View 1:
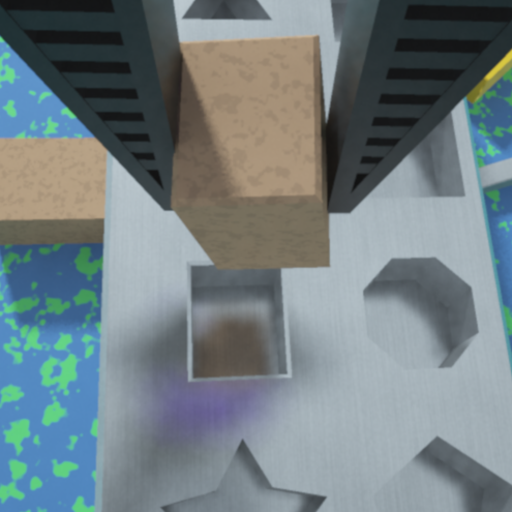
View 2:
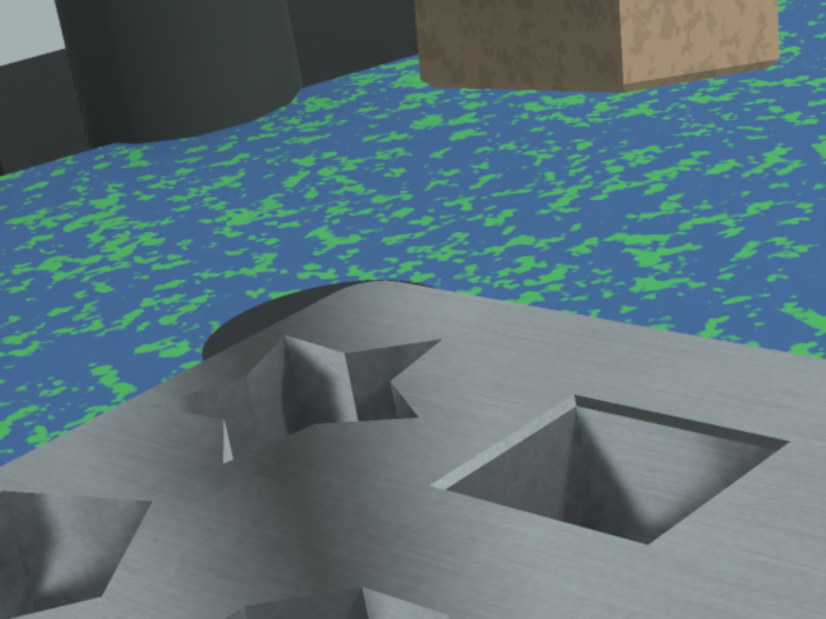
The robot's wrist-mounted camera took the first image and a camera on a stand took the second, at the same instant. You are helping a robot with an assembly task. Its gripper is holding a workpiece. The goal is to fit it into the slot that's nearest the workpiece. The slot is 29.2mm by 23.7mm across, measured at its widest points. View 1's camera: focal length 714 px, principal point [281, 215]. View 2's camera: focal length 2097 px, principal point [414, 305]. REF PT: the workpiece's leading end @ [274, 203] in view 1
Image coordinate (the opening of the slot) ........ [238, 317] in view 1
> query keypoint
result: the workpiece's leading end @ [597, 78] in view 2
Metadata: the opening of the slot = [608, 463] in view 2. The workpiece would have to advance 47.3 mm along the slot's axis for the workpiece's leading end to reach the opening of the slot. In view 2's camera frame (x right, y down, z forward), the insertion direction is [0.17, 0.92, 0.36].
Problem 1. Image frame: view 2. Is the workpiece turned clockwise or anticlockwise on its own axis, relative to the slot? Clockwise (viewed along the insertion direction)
clockwise
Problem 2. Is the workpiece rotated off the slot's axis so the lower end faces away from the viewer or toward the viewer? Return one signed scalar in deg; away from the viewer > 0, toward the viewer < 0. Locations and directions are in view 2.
-10
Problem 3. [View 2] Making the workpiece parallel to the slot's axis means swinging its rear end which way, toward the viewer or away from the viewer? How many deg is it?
10° toward
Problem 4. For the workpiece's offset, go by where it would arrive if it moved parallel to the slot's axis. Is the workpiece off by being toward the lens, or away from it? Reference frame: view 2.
Toward the lens, 12.1 mm.
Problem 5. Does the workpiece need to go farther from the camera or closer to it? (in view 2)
Farther from the camera, by 12.1 mm.
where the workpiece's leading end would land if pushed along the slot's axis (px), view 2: [660, 507]
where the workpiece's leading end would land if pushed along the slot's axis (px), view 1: [258, 273]
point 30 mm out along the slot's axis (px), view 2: [569, 211]
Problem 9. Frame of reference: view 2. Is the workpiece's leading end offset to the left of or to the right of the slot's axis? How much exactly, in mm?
4.8 mm right
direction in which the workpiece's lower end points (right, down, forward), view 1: [0.10, 0.31, 0.95]
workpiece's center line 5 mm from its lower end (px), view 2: [594, 26]
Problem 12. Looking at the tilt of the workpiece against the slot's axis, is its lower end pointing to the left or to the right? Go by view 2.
left
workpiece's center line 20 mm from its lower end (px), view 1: [262, 165]
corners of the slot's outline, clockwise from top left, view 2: [441, 483], [575, 398], [778, 443], [646, 538]
